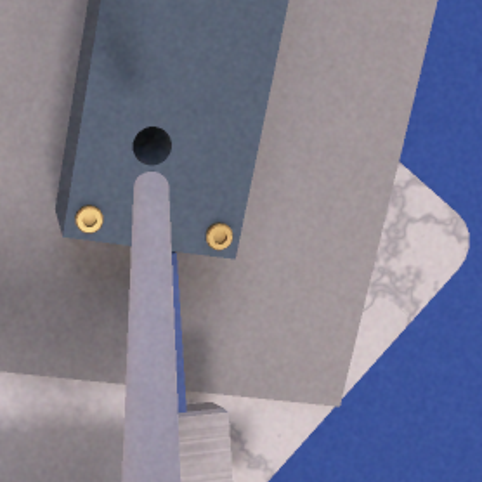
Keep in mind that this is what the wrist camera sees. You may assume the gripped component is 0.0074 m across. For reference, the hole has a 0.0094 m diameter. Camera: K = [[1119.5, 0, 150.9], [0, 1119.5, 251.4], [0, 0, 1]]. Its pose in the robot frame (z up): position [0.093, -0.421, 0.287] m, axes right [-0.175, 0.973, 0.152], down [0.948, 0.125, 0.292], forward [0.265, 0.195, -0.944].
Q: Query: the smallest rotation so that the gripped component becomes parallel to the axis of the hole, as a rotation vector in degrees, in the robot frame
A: [-7, -8, 0]

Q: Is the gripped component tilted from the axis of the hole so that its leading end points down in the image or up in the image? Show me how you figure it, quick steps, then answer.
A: Leading end at (151, 172)
50 mm back along its center line: (151, 268)
If it were straight, that would be at (194, 236)
The difference has a component of 32.2 px down in the image
At about 5.44 px/mm, that's 32.2 / 5.44 = 5.9 mm
Its back end leans asin(5.9 / 50) = 7° that way, so its leading end points up in the image
=> Up

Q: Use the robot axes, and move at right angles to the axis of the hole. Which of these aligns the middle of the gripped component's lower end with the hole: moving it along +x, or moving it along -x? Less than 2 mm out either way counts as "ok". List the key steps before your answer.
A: Move right ≈ 3.7 mm, along [-0.18, 0.98, 0.00]
Move down in the image ≈ -0.9 mm, along [0.98, 0.18, 0.00]
x: 3.7 × -0.18 + -0.9 × 0.98 = -1.5 mm
=> ok

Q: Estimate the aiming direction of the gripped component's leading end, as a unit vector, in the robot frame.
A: [-0.14, 0.13, -0.98]

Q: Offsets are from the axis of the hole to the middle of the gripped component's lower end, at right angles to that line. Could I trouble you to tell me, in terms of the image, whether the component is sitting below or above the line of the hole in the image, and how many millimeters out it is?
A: Below, 0.9 mm

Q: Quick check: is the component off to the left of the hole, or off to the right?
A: It's off to the left.

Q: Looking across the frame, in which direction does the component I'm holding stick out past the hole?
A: To the left.

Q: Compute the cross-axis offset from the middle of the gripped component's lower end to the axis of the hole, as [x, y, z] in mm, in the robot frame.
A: [-1.5, 3.5, 0.0]

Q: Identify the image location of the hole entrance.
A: (152, 146)

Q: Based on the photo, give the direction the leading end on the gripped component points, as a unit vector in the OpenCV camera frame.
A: [0.00, -0.41, 0.91]

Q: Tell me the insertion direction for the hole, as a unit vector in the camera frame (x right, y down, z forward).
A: [-0.15, -0.29, 0.94]

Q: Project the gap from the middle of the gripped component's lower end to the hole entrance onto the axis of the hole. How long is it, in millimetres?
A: Unclear from nearly end-on: about 8 to 35 mm. A look from the side would settle it.

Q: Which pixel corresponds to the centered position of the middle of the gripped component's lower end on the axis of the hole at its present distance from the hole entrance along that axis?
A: (168, 167)

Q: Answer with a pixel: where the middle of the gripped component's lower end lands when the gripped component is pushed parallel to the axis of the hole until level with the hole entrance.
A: (136, 150)
